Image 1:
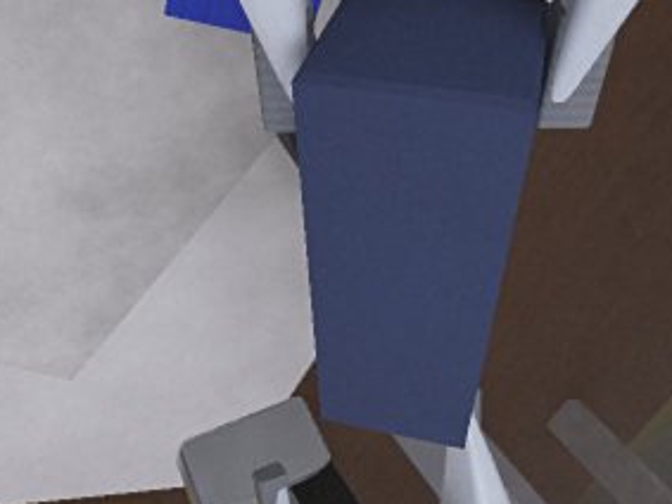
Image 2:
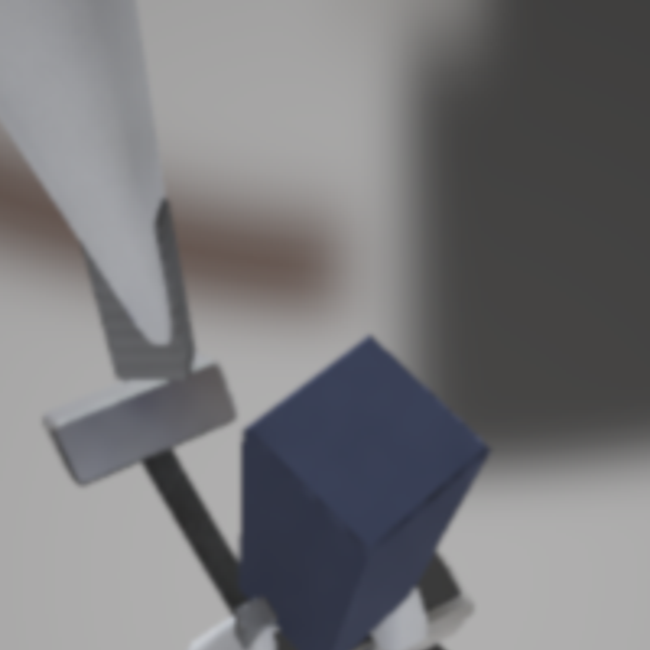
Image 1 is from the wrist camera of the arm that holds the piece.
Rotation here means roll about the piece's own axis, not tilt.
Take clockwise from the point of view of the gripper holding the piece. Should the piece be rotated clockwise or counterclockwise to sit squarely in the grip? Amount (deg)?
counterclockwise, 14.8°
